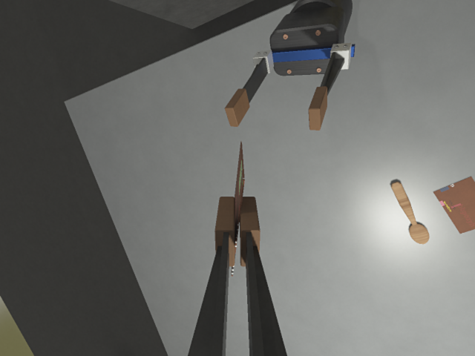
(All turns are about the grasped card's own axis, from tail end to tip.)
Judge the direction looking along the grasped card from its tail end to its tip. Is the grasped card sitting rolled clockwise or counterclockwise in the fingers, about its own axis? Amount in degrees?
6° clockwise

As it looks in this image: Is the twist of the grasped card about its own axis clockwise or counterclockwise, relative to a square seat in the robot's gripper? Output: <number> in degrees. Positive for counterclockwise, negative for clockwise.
-6

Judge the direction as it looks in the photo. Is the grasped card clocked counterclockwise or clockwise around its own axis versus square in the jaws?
clockwise

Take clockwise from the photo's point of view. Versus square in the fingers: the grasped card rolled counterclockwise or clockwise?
clockwise
